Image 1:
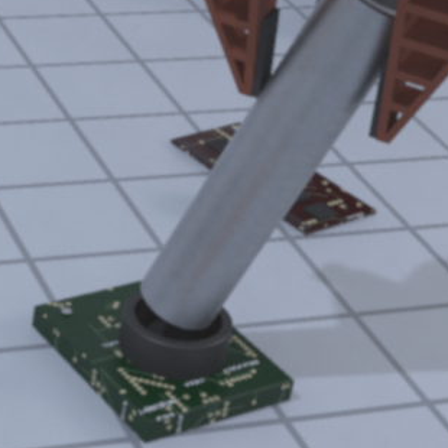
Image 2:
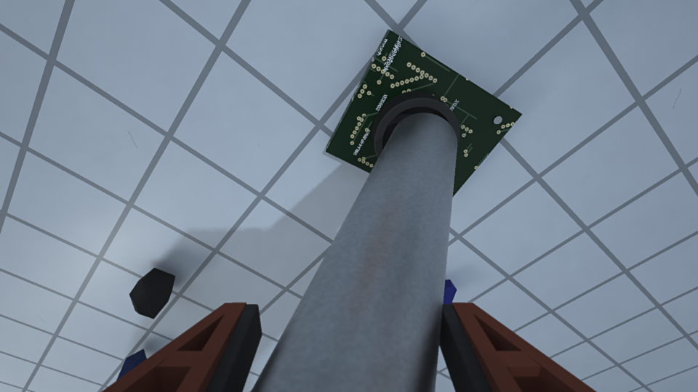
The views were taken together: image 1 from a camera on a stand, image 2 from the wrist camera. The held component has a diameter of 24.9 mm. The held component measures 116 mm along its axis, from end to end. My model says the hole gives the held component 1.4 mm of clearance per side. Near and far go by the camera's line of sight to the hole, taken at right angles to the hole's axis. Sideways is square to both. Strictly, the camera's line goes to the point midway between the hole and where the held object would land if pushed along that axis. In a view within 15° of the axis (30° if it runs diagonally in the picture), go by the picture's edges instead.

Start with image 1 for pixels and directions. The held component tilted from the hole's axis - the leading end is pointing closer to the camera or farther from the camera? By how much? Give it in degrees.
Farther, 3 degrees

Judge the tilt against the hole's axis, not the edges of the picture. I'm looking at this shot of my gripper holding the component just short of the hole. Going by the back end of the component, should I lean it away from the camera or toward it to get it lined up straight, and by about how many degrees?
Away from the camera, 3°

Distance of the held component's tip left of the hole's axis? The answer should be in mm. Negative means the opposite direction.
1.2

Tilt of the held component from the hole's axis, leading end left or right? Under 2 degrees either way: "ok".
Left

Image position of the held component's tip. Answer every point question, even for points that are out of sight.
(177, 300)

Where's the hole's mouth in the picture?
(178, 315)

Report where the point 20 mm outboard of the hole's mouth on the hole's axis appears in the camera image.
(188, 260)

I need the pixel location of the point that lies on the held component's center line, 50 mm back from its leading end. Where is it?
(257, 178)

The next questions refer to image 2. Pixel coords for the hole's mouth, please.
(416, 141)

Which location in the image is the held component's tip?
(422, 144)

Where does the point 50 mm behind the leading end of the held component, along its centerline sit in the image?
(397, 226)

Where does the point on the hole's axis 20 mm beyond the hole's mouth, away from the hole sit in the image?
(428, 162)

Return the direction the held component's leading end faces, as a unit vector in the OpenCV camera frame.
[0.32, -0.54, 0.78]

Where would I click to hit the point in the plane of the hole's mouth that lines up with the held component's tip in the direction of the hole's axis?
(419, 139)

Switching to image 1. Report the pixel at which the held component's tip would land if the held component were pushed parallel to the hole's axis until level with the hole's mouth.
(174, 315)

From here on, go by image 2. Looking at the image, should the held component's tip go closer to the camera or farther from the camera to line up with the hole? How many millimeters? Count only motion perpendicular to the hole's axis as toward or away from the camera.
Farther, 0.2 mm
